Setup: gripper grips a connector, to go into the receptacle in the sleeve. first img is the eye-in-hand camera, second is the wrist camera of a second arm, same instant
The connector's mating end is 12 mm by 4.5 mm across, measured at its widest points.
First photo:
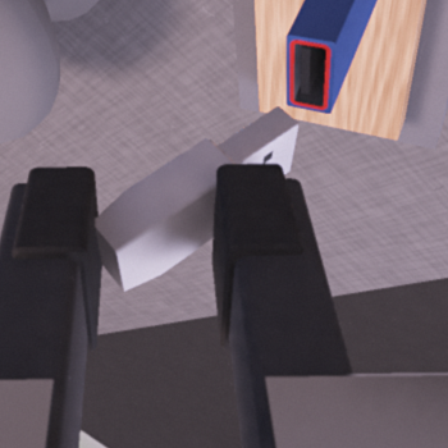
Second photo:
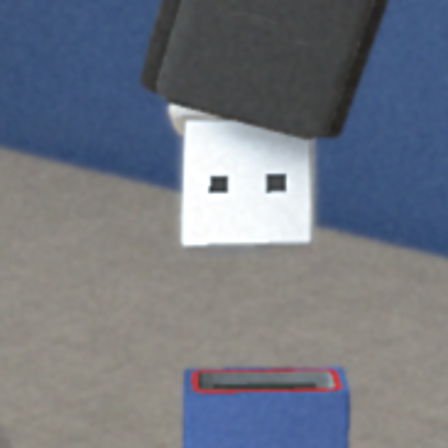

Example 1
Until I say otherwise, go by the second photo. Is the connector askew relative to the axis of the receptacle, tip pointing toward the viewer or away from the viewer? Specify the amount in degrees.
29° toward

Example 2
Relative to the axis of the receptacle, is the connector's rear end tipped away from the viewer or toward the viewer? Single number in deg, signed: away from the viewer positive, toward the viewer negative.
29

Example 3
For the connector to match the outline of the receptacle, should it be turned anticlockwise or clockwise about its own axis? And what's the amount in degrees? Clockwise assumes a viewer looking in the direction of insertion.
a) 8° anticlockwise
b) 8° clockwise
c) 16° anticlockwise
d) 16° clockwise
a
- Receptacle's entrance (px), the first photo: (309, 76)
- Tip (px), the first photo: (284, 138)
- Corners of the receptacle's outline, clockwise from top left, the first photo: (294, 42), (326, 48), (323, 107), (293, 101)
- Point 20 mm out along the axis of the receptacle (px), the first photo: (267, 169)
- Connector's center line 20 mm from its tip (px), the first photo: (179, 209)
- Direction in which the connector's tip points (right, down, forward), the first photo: [0.80, -0.53, 0.28]
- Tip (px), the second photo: (248, 250)
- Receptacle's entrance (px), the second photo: (265, 380)
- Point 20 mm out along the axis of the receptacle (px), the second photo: (269, 166)
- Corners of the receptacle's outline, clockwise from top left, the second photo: (197, 372), (330, 371), (335, 388), (199, 390)
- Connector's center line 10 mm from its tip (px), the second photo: (249, 145)
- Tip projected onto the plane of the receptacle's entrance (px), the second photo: (246, 380)
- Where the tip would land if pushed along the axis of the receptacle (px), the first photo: (309, 84)

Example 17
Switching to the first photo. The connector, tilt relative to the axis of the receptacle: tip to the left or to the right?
Right
